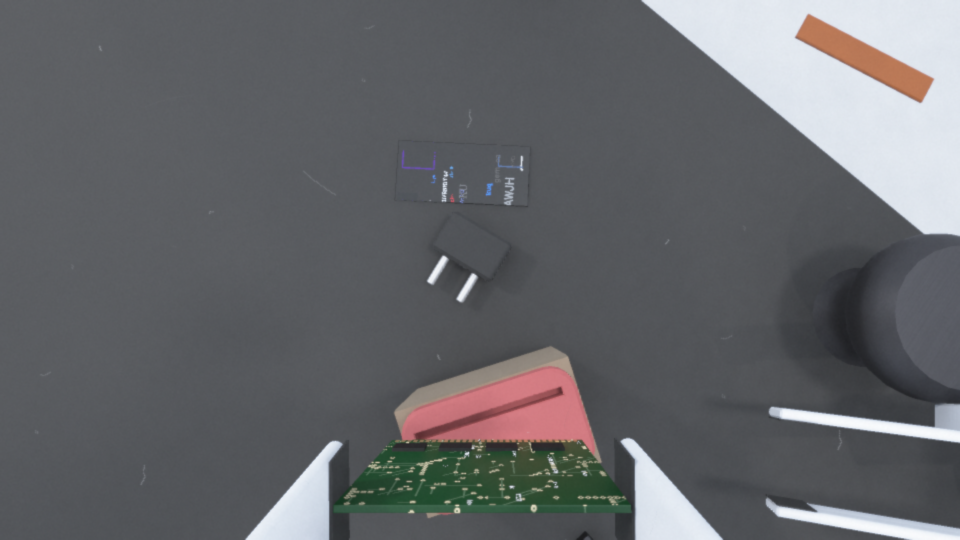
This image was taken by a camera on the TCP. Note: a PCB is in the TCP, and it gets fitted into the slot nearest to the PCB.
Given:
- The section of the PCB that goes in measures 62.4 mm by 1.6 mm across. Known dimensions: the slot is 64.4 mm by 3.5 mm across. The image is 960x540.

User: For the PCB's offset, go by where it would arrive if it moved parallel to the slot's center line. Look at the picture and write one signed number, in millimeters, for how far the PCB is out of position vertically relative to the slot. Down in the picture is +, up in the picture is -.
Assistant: -4 mm
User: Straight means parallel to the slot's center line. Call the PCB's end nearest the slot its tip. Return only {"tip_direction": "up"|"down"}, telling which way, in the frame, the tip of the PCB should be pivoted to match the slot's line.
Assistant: {"tip_direction": "up"}
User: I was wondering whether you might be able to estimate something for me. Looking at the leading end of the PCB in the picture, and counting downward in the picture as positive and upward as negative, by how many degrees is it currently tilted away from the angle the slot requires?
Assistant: +6°
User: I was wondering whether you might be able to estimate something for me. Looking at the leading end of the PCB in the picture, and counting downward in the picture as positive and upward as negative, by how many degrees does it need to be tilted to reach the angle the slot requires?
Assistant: -6°
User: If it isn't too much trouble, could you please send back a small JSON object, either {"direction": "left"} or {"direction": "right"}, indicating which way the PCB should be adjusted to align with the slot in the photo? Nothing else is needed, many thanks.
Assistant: {"direction": "right"}
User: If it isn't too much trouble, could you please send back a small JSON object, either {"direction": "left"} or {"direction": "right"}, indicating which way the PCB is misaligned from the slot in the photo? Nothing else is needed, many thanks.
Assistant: {"direction": "left"}
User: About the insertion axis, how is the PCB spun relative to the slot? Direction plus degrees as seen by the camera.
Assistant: CW 17°
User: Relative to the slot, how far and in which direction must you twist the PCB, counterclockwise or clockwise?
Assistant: Twist it 17° counterclockwise.
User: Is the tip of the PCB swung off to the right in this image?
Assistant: Yes.
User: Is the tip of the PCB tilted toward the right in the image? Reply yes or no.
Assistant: yes
